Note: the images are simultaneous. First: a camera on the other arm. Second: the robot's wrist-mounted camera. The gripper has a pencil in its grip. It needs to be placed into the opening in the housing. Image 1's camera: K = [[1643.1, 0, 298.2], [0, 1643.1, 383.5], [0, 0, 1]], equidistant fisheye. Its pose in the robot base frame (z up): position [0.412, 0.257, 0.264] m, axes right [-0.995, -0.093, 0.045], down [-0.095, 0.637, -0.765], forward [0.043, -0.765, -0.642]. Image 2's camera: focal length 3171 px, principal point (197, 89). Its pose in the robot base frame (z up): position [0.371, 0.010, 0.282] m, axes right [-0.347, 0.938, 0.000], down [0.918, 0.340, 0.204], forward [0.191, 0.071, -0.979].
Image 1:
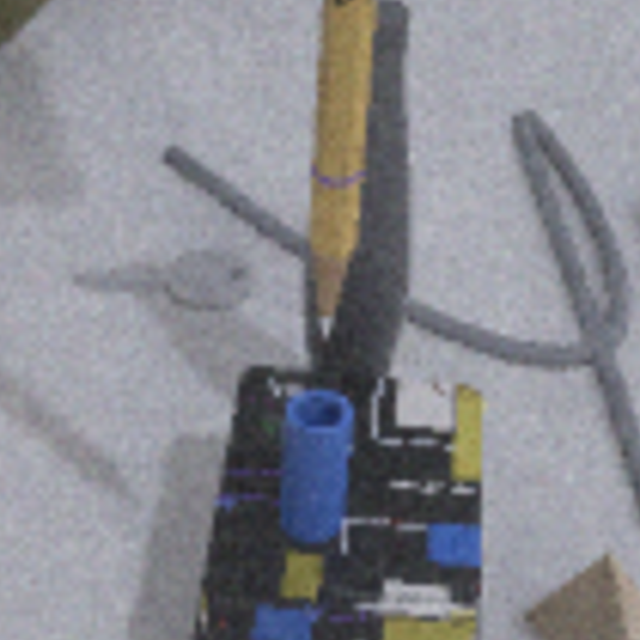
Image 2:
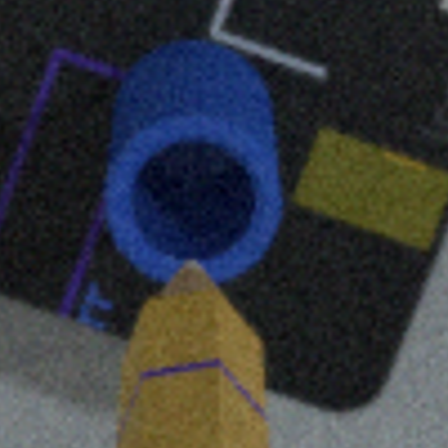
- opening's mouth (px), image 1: (319, 409)
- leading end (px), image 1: (325, 336)
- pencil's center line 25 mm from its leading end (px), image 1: (333, 219)
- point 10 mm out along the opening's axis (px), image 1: (322, 368)
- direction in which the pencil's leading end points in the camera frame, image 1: [-0.05, 0.76, 0.64]
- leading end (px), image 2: (190, 264)
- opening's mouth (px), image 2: (192, 203)
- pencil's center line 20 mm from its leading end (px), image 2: (191, 353)
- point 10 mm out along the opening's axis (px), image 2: (192, 239)
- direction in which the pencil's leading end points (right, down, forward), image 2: [0.00, -0.20, 0.98]
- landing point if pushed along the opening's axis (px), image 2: (191, 201)
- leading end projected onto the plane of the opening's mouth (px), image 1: (319, 409)

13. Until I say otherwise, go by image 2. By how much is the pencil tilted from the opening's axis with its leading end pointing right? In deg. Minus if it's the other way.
0
